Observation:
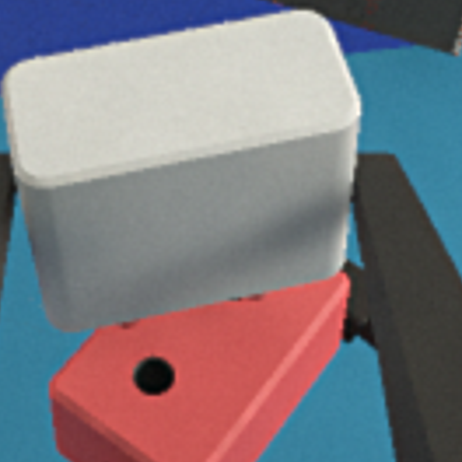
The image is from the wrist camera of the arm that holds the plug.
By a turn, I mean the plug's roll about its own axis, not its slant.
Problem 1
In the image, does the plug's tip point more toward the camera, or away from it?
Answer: away
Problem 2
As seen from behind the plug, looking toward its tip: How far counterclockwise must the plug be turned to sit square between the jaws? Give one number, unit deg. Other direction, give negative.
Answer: -11.8
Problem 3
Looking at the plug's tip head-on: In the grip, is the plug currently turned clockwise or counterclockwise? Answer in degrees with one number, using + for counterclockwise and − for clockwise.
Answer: -11.8
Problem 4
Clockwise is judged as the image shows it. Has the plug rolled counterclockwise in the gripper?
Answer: yes
